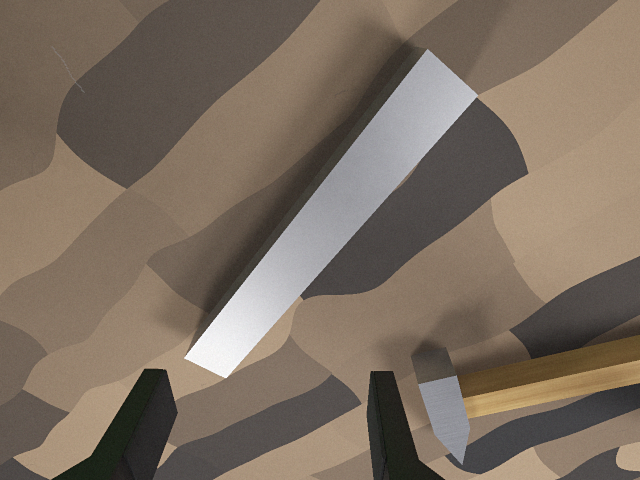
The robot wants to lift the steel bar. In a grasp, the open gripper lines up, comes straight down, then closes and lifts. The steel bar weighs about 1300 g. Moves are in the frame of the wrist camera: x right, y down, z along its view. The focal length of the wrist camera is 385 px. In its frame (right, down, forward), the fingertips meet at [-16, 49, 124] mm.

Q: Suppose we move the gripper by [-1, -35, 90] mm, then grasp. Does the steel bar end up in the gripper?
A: No.

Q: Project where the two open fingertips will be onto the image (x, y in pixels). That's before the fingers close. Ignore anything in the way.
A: [232, 265] and [346, 266]
